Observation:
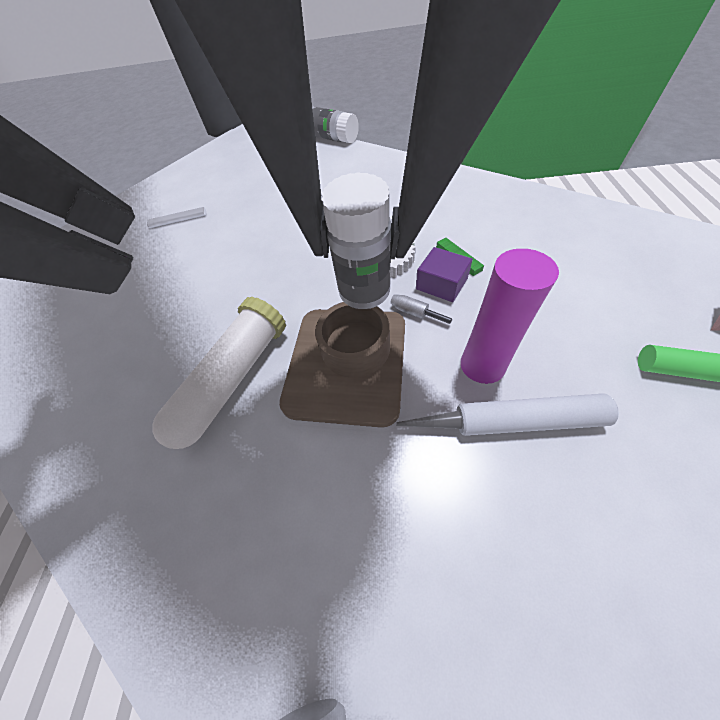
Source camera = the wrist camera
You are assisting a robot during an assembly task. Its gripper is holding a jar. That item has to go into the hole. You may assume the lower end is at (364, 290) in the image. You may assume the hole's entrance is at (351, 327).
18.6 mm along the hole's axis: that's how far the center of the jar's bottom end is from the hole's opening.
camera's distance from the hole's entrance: 18.0 cm
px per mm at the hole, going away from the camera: 1.4
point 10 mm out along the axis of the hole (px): (349, 316)
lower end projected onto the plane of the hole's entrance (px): (367, 313)
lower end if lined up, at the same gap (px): (347, 305)
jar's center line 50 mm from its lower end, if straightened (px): (354, 201)

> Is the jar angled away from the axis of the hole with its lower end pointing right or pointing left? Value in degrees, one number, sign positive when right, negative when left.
0

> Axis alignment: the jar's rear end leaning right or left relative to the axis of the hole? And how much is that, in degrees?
0°

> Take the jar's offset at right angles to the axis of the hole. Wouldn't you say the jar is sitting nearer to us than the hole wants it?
No

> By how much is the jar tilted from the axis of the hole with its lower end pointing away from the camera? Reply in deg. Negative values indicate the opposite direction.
4

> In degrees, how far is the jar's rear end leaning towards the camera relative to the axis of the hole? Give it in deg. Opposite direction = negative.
4
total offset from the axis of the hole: 13.0 mm
